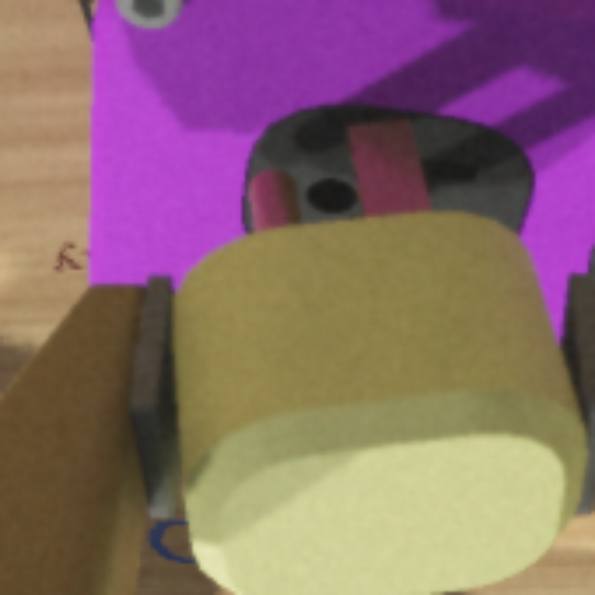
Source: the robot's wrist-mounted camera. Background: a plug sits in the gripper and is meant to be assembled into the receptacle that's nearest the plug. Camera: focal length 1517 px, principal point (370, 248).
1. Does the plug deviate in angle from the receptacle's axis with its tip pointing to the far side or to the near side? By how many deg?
4 deg to the far side
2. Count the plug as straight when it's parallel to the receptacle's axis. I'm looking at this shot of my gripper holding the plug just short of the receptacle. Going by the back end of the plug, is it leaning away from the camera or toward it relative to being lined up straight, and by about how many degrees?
Toward the camera, 4°
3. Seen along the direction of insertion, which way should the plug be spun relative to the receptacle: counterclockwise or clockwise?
It should be spun clockwise.
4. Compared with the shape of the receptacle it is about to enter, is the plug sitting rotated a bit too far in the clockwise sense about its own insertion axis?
No
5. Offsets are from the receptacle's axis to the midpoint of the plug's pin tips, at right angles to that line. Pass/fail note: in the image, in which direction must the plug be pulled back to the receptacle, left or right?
Right
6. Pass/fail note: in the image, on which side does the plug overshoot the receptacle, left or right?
Left
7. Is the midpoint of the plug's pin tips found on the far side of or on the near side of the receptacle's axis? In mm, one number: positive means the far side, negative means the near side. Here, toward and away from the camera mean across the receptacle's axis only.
-5.8
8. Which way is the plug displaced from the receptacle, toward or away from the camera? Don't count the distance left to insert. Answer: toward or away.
toward
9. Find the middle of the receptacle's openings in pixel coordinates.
(386, 203)
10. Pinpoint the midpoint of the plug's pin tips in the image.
(328, 177)
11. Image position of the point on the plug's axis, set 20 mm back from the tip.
(355, 321)
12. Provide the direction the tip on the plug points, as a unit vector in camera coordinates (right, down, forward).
[-0.14, -0.71, 0.69]
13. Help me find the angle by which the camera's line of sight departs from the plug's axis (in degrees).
44
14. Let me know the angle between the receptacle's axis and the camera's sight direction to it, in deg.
48
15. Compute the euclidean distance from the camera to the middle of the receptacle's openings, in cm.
16.2 cm
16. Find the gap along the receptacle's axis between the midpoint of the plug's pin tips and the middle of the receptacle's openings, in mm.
1.9
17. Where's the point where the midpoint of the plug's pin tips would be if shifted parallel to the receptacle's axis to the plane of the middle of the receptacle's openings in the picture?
(329, 163)
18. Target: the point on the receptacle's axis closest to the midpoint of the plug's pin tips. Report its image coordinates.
(385, 217)
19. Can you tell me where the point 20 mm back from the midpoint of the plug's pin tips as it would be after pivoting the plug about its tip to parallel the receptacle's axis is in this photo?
(318, 331)
